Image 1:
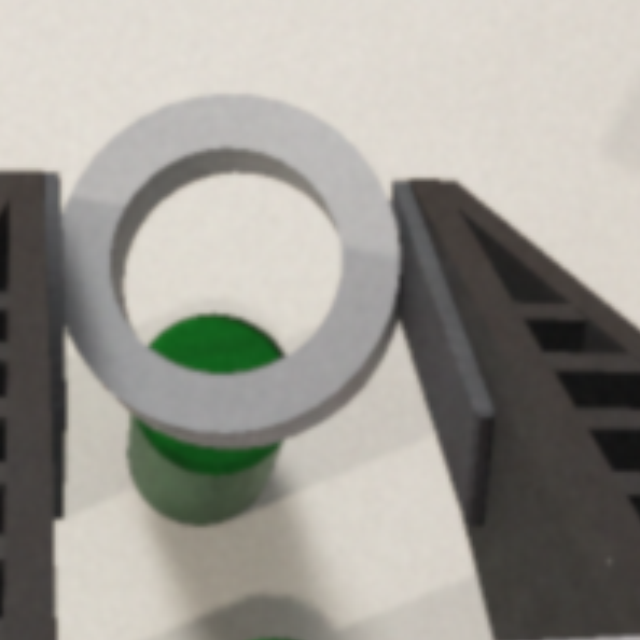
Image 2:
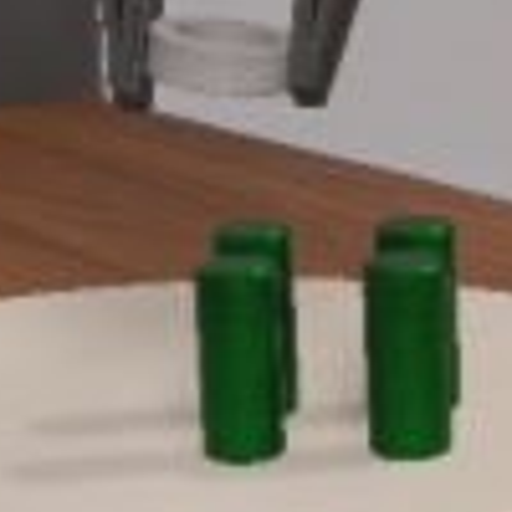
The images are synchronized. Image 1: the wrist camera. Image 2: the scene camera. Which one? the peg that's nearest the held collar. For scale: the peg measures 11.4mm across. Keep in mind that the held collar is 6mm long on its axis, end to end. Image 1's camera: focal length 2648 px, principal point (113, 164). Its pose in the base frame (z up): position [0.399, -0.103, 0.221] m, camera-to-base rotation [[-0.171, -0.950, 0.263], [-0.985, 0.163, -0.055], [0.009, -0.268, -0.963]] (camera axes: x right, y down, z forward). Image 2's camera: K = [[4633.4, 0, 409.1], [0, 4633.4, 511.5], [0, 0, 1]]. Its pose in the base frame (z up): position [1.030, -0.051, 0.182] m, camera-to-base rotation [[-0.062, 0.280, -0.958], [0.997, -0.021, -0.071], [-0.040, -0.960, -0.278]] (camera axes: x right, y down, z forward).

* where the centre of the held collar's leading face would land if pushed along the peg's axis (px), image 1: (215, 365)
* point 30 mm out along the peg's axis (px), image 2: (223, 41)
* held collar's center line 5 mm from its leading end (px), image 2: (225, 41)
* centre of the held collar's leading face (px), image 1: (235, 282)
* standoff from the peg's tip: 25 mm
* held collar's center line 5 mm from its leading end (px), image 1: (226, 263)
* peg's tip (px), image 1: (215, 391)
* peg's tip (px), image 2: (234, 263)
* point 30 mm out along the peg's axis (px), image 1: (239, 294)
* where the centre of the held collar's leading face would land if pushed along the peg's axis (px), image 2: (230, 267)

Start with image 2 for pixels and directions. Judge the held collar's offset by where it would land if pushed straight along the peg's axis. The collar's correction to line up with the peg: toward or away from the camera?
Away

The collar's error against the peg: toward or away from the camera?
Toward

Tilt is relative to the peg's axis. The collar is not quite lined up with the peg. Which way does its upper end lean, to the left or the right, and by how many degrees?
To the right, 9°

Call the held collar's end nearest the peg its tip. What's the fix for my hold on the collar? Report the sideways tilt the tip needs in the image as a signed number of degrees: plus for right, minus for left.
9°
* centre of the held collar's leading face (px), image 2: (221, 78)
